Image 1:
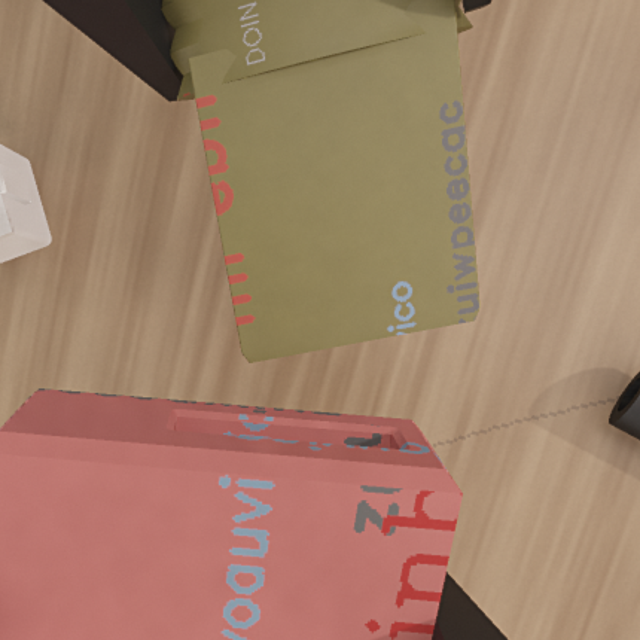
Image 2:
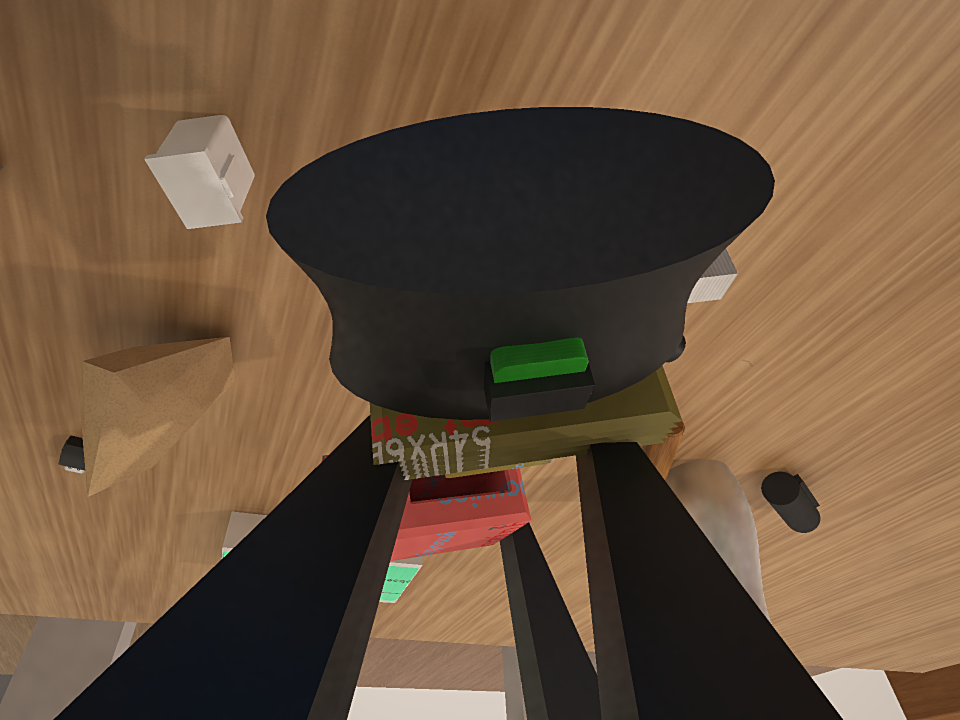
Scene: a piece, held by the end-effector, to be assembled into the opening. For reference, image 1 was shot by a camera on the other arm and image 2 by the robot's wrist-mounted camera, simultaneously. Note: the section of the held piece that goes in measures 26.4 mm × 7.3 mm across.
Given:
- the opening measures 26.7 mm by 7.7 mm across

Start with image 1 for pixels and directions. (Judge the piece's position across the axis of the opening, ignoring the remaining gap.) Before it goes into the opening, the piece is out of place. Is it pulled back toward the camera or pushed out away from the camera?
Pushed out

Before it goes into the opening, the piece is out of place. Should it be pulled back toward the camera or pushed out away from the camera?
Pulled back

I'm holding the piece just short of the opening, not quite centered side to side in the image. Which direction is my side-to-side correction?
Leftward.

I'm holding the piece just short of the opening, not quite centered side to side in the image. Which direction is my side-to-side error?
Rightward.

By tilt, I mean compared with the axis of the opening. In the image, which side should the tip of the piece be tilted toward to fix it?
Left
